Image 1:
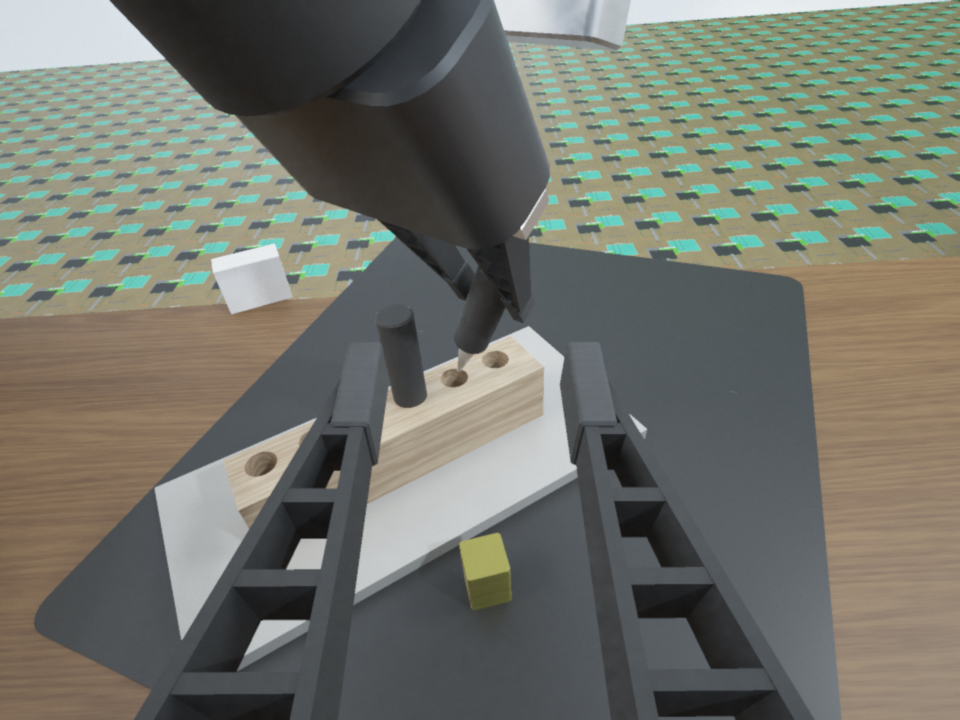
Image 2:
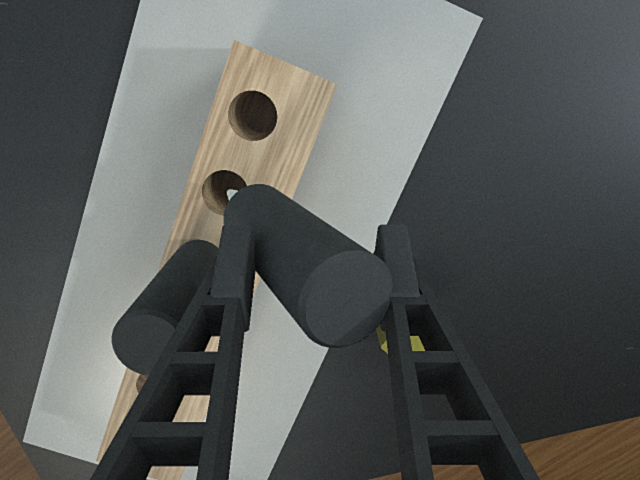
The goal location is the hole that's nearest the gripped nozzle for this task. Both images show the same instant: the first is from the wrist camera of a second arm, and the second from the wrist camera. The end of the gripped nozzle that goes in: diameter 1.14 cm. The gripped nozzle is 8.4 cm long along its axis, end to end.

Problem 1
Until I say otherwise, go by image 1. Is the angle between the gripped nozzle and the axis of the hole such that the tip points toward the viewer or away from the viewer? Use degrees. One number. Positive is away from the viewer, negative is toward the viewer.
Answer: 17
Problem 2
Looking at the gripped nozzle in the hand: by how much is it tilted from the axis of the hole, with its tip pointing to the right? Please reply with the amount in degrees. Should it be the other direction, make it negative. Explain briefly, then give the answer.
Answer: Tip at (458, 370)
50 mm back along its center line: (481, 314)
If it were straight, that would be at (450, 293)
The difference has a component of 28.0 px to the right
At about 2.08 px/mm, that's 28.0 / 2.08 = 13.5 mm
Its tail end leans asin(13.5 / 50) = 16° that way, so its tip points to the left
=> -16
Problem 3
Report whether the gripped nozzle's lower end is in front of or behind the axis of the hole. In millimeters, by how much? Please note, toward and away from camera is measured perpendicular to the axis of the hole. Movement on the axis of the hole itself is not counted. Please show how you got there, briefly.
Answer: Image 1: tip at (458, 370), hole at (454, 377)
Image 2: tip at (230, 192), hole at (225, 193)
Let g be the gap along the axis, d the offset away from image 1's camera, and s the offset to the right in image 1
s ≈ 3.1 mm
In image 1 it looks 3.9 mm out along the axis: 0.74 g + 0.67 d = 3.9
In image 2 it looks 1.1 mm across the axis (right is positive): -0.99 d + 0.11 s = 1.1
Solving: g = 6.0 mm, d = -0.8 mm
=> In front, 0.8 mm
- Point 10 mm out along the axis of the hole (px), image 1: (452, 364)
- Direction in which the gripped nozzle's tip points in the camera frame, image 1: [-0.24, 0.54, 0.81]
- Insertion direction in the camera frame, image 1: [0.06, 0.75, 0.65]
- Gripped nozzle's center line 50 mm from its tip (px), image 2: (283, 241)
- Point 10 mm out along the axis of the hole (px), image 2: (219, 200)
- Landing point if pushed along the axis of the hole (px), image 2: (233, 188)
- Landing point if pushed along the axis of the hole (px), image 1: (459, 378)
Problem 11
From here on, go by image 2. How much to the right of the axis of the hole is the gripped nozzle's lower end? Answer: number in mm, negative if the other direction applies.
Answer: 2.8
